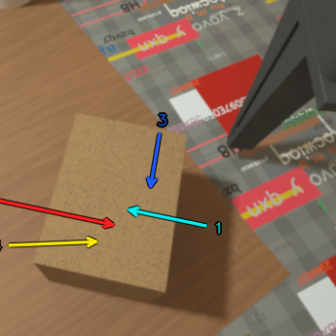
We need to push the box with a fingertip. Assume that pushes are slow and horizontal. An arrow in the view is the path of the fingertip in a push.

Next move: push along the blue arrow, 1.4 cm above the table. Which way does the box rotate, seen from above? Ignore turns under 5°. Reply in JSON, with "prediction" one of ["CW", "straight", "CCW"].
{"prediction": "CW"}
